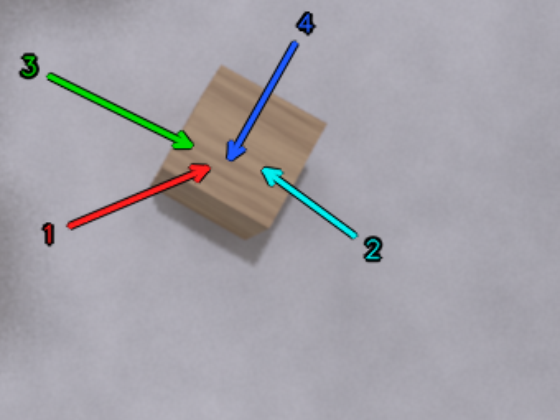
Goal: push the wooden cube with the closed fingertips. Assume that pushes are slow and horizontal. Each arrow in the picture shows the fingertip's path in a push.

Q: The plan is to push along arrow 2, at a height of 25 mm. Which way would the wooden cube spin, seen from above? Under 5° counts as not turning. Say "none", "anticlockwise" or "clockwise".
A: none
